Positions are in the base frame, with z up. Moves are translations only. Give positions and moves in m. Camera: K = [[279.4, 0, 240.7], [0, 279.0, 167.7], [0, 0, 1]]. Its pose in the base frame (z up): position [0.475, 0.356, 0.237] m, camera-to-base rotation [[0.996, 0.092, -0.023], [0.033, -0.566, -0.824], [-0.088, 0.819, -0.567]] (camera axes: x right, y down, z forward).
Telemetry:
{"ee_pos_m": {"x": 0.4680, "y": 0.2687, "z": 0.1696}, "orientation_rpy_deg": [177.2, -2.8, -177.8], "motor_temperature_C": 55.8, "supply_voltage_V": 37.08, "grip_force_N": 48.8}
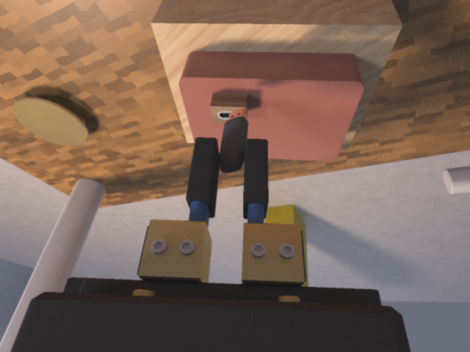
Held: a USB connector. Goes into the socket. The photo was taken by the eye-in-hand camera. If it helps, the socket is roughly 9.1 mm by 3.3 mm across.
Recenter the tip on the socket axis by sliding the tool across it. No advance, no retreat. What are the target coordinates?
{"x": 0.4632, "y": 0.2600, "z": 0.1696}

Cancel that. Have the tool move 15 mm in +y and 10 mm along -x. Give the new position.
{"x": 0.4580, "y": 0.2837, "z": 0.1696}

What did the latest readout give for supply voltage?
37.08 V
